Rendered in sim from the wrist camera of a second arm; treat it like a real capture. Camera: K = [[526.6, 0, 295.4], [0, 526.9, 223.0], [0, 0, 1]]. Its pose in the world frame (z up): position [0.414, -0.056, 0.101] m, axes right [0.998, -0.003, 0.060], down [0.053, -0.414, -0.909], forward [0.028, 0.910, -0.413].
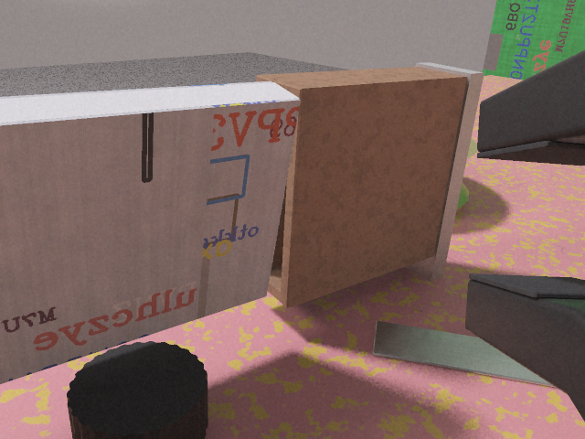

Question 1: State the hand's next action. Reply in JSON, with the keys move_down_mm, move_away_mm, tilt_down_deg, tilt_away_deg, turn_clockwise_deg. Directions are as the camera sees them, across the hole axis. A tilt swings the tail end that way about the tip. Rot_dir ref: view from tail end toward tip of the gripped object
{"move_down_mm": -0.2, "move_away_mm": 16.3, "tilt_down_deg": 0, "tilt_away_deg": 0, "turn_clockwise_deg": -10}

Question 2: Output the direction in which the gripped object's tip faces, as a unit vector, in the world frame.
[0.81, 0.59, 0.00]

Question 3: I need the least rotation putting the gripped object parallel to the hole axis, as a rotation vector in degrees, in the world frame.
[0, 0, 0]

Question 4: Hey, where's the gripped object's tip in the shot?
(269, 197)

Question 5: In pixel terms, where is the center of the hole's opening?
(272, 196)

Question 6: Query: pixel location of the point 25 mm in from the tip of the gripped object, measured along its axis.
(179, 216)

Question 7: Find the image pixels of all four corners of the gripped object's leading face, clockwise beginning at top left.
(272, 81), (301, 99), (267, 296), (245, 271)

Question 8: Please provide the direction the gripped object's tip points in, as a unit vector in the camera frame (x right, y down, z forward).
[0.81, -0.20, 0.56]

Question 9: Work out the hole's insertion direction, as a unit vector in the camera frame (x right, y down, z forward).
[0.81, -0.20, 0.56]

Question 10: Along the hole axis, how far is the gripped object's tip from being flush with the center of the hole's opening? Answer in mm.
10.9 mm

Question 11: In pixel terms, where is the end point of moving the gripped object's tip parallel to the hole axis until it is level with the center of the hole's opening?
(303, 190)

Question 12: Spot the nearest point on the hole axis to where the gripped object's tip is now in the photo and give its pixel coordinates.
(239, 202)
